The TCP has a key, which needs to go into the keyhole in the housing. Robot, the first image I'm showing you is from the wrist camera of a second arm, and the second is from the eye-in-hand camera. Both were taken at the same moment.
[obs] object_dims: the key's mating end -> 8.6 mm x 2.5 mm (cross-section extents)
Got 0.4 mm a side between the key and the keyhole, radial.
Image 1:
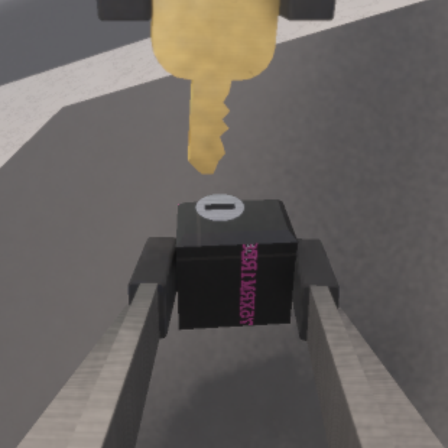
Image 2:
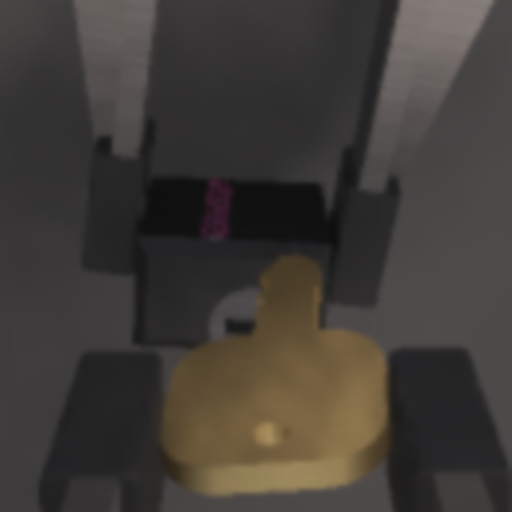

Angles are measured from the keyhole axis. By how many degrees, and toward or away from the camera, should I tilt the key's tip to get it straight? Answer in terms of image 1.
4 degrees, away from the camera.
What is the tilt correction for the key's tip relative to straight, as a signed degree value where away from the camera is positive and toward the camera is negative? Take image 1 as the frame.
+4°
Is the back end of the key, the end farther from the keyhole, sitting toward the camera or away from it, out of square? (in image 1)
Away from it
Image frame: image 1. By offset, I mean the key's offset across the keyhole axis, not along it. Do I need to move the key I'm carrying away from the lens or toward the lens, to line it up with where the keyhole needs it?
I need to move it away from the lens.
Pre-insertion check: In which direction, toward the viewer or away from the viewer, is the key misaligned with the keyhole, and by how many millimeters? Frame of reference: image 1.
Toward the viewer, 23.6 mm
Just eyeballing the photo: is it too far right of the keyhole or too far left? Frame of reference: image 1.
It's too far left.
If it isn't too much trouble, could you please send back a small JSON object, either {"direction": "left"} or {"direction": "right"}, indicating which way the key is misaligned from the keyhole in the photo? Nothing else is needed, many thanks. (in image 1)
{"direction": "left"}
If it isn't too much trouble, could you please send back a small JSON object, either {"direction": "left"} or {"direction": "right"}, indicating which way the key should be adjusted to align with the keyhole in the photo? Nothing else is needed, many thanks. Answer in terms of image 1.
{"direction": "right"}
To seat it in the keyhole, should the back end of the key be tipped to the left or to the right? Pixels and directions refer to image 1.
left
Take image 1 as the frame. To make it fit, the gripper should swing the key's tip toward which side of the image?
Right
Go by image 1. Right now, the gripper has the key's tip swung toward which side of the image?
Left
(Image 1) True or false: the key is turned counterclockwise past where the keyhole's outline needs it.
True
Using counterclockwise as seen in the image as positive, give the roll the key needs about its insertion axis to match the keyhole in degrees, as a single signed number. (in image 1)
-10
